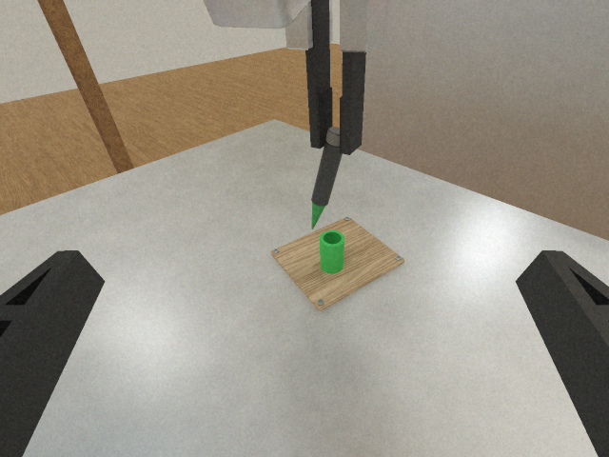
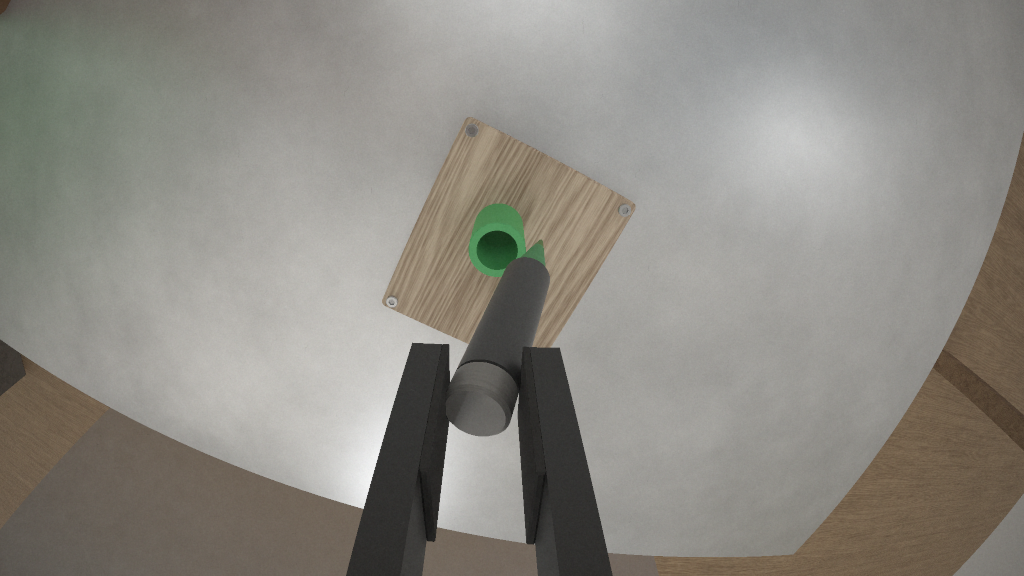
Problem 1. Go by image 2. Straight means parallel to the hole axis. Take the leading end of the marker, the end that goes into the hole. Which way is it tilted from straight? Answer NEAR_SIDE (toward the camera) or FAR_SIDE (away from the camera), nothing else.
NEAR_SIDE
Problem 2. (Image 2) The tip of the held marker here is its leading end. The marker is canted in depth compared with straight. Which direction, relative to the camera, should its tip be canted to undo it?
Away from the camera
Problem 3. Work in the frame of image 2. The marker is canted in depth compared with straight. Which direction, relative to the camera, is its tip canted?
Toward the camera
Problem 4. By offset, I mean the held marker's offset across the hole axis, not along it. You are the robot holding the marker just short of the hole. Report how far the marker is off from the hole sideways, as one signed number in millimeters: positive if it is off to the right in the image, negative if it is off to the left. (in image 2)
+18 mm
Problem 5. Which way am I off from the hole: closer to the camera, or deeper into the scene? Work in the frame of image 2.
Closer to the camera.
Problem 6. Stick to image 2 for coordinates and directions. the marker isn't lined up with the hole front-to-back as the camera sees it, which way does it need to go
back, away from the camera
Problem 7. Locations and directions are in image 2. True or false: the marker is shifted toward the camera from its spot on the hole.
True
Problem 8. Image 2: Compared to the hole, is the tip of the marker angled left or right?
Right.
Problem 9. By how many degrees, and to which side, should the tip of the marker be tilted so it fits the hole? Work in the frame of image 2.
12° to the left
